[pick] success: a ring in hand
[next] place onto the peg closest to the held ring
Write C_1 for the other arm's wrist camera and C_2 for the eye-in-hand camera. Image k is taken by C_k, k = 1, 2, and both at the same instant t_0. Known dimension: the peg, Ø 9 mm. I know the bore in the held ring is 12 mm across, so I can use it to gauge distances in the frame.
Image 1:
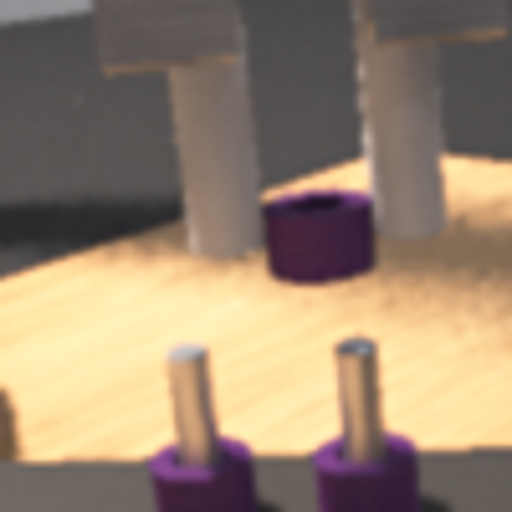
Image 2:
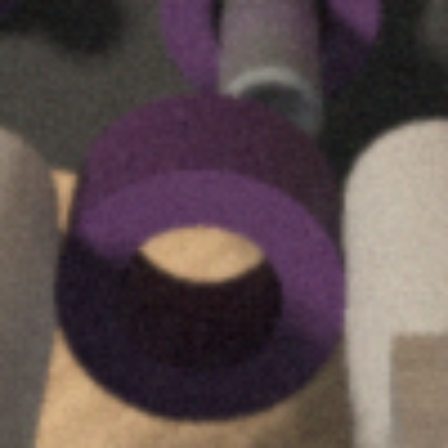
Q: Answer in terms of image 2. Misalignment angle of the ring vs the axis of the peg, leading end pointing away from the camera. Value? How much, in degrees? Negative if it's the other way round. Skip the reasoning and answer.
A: 0
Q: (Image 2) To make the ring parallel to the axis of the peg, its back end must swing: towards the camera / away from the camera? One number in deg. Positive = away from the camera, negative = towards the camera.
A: 0
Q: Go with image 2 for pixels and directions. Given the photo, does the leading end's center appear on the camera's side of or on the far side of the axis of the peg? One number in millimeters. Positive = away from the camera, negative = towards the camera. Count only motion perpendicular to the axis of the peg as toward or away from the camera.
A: 0.7
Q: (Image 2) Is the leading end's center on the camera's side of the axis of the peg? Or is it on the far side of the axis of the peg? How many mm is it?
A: far side, 0.7 mm
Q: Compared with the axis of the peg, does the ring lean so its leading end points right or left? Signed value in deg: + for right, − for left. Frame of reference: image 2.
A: 0
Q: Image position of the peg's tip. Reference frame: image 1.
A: (355, 342)
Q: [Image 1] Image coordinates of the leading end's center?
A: (322, 269)
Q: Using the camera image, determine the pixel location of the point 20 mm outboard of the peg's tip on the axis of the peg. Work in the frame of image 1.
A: (347, 244)
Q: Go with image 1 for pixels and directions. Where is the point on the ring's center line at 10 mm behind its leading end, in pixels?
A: (318, 218)
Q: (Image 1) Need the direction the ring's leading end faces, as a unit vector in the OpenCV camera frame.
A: [0.07, 0.94, 0.34]
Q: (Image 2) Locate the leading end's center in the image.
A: (205, 213)
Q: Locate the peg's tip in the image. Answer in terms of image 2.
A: (270, 119)
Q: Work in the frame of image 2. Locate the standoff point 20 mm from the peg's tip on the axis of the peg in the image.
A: (270, 233)
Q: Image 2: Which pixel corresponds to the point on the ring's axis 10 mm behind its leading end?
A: (201, 278)
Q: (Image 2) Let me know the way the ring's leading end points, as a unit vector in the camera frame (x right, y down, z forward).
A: [0.00, -0.38, 0.92]
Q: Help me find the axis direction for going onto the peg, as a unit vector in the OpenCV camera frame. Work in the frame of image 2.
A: [0.00, -0.38, 0.92]
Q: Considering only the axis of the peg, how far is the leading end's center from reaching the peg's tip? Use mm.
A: 15.8 mm
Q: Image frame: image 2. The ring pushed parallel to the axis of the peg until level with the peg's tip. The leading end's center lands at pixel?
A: (210, 125)
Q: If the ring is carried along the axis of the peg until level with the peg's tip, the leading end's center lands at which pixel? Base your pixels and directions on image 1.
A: (330, 346)
